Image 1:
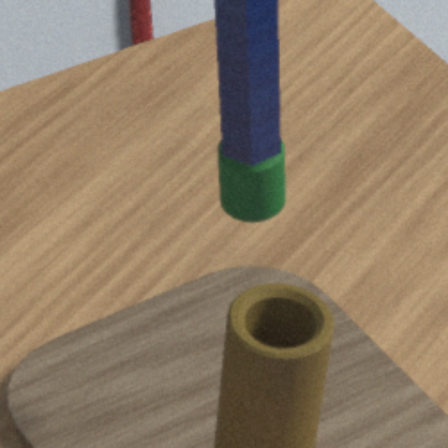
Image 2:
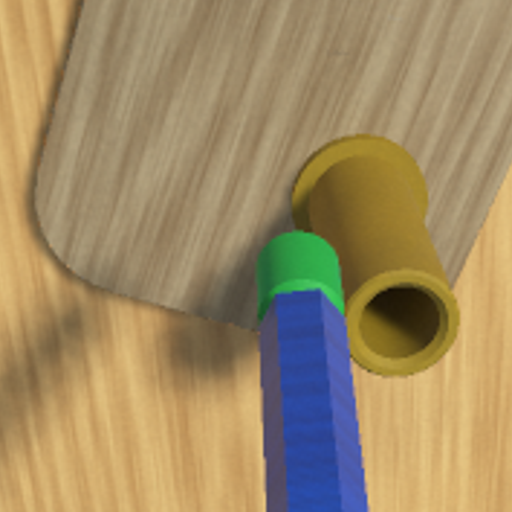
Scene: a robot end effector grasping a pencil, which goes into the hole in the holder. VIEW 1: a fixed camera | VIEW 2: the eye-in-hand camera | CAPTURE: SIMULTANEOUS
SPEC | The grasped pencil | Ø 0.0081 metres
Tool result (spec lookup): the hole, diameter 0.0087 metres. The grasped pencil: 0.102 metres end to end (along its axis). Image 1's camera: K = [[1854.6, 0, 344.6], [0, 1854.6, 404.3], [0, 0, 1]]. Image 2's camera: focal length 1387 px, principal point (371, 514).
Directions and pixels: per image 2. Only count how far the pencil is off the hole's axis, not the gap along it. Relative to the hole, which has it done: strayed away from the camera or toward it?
toward
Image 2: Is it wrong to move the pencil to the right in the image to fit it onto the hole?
No
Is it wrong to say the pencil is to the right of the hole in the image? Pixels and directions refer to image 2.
Yes
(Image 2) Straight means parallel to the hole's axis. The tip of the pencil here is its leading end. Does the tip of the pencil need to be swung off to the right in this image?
No.
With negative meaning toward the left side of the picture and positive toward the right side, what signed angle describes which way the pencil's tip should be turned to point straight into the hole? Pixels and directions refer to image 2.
-5°
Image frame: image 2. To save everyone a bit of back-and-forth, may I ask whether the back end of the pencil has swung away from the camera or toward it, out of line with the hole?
Away
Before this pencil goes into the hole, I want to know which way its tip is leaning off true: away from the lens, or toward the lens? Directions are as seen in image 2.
Toward the lens
